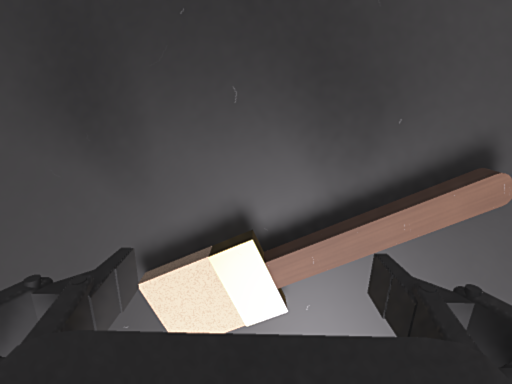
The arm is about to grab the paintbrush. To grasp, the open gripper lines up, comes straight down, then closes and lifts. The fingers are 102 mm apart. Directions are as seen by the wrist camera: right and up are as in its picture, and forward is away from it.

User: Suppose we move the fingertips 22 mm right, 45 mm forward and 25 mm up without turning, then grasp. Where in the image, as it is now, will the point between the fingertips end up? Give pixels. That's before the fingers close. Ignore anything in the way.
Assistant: (290, 206)

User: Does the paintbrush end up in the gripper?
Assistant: No.
